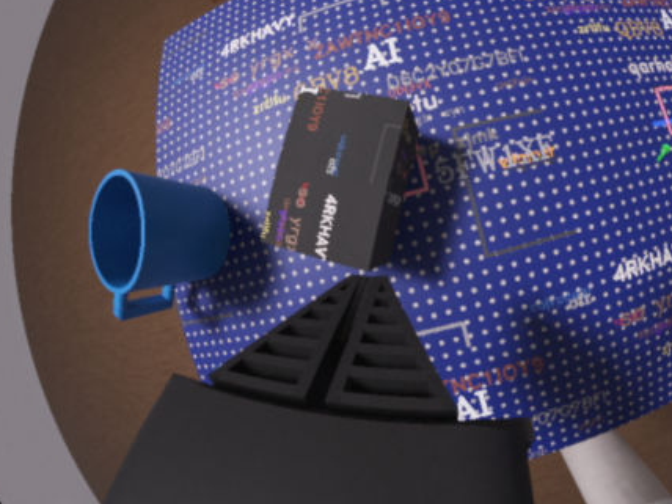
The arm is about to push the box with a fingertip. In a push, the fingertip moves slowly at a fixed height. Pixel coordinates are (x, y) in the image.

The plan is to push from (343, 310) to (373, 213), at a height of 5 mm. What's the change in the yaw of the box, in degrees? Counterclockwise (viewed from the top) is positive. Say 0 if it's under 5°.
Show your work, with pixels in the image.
In the image, it goes mostly up.
The center of mass is at (346, 180). Projected to the push's height, it's at (357, 185).
The push's line passes right of the center of mass.
Pushing up, right of the center of mass, turns it counterclockwise.
Answer: 18
